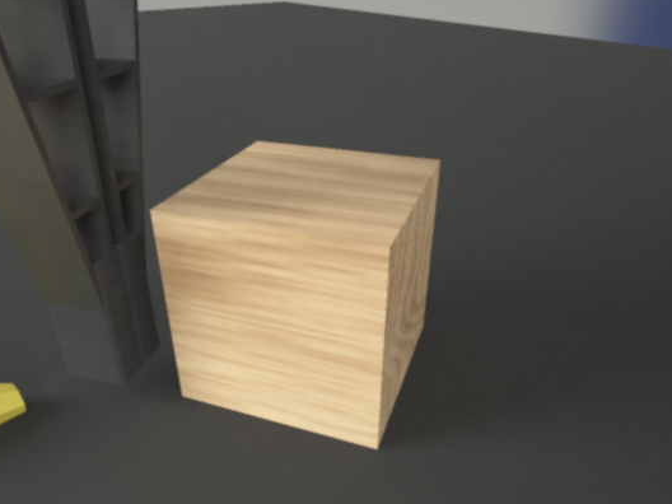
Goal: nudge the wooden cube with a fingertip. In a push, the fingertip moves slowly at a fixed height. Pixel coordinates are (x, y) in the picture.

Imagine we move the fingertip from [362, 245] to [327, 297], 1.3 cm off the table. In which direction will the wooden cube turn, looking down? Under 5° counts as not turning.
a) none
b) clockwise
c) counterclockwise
a
